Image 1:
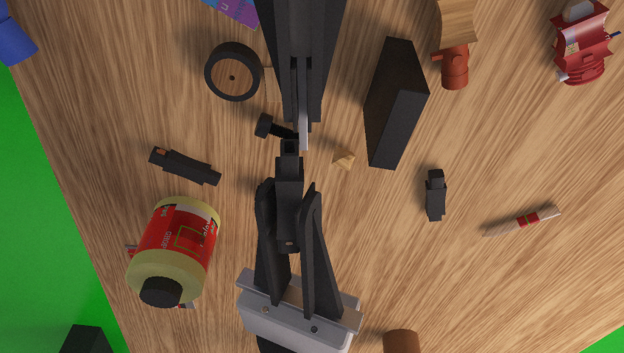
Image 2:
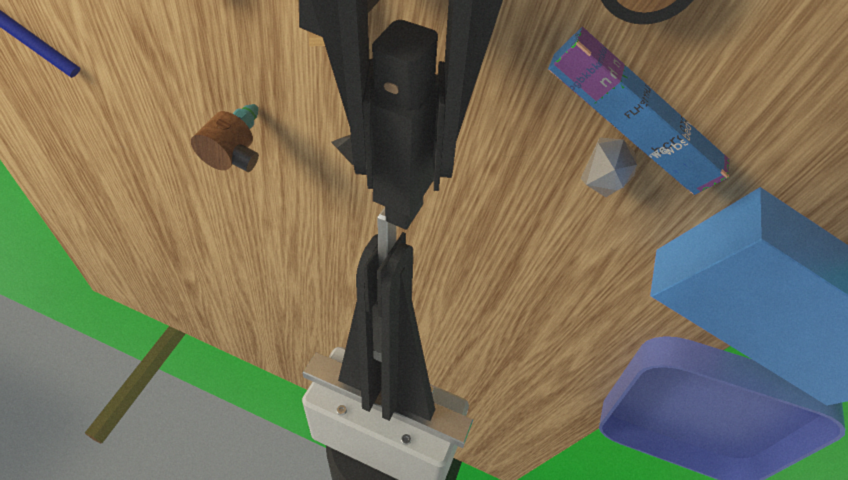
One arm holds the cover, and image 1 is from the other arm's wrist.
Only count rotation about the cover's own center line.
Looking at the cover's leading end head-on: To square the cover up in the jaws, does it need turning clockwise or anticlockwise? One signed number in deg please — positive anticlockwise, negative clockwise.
-26
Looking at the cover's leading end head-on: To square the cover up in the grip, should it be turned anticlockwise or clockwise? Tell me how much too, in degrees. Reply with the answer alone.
26° clockwise
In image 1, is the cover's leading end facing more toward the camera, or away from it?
toward
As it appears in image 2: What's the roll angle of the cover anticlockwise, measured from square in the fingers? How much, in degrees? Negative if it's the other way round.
-26
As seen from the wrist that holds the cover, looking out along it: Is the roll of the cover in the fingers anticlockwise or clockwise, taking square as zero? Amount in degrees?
26° clockwise
